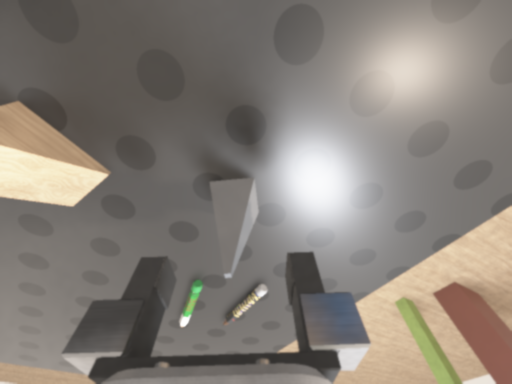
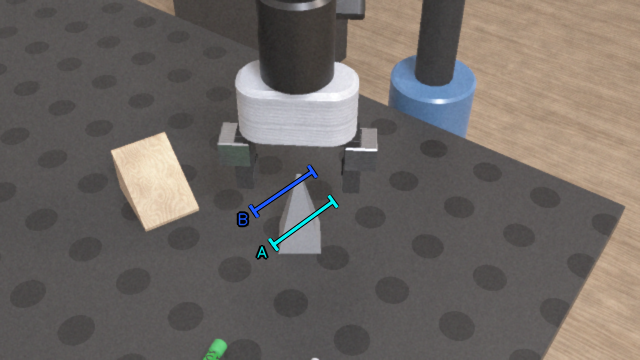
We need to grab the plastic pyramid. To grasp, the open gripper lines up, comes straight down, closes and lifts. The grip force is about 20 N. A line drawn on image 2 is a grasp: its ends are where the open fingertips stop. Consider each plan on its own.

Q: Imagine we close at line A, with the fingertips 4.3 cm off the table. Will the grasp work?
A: No.

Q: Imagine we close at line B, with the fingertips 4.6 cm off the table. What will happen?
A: It slips out as the fingers close.
